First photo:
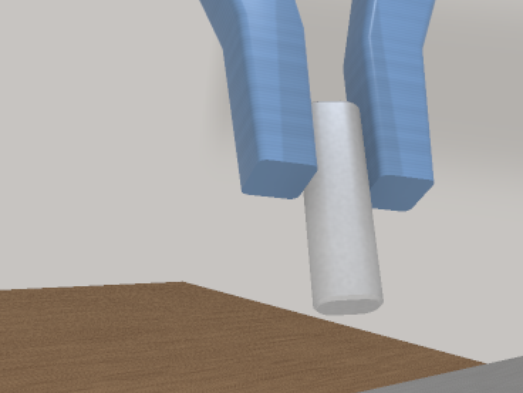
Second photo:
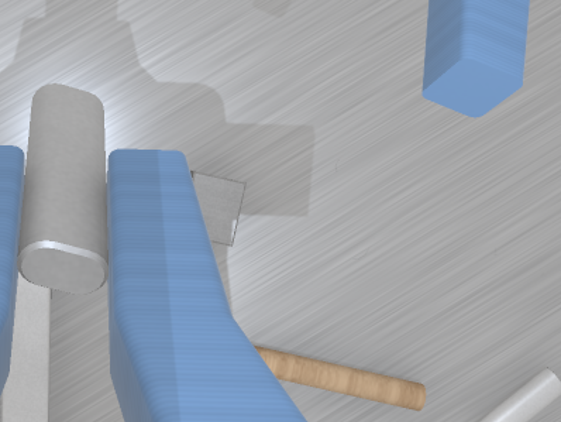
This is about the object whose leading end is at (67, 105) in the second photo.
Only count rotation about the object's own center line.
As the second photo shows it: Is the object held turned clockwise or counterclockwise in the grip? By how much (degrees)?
17 degrees clockwise
